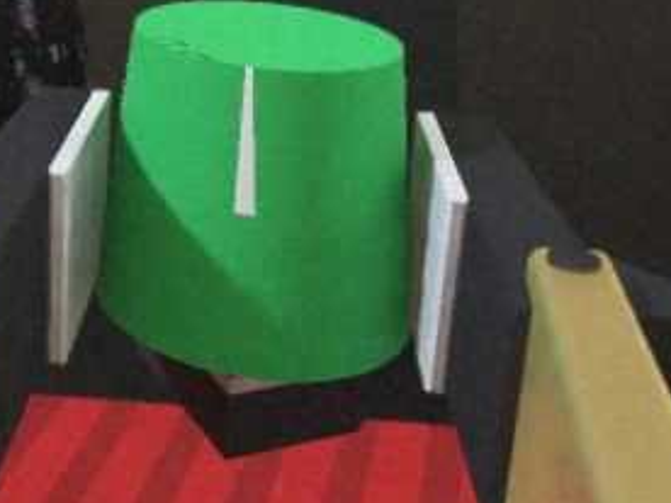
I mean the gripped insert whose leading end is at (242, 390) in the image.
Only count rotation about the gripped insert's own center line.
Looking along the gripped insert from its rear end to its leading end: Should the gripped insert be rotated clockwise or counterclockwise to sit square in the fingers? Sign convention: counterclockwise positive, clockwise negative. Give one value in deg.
-28
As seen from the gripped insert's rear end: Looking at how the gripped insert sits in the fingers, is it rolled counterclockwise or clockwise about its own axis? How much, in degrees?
counterclockwise, 28°
